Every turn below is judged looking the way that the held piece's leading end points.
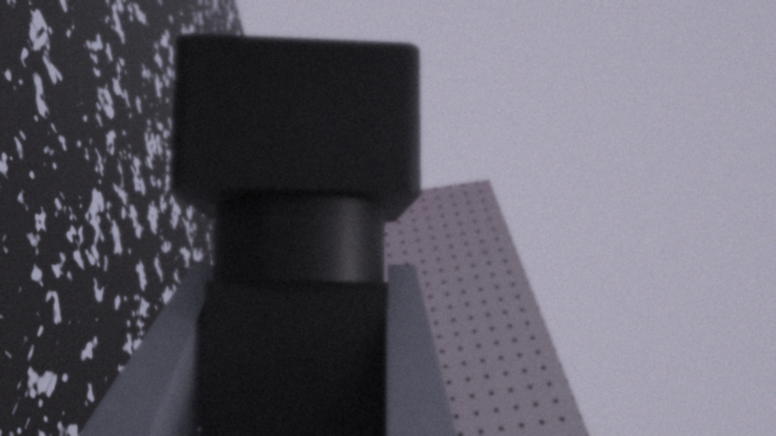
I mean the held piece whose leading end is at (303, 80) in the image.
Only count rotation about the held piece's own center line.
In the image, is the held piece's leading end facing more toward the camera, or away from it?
away
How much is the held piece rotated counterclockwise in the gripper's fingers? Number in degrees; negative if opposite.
-6.1
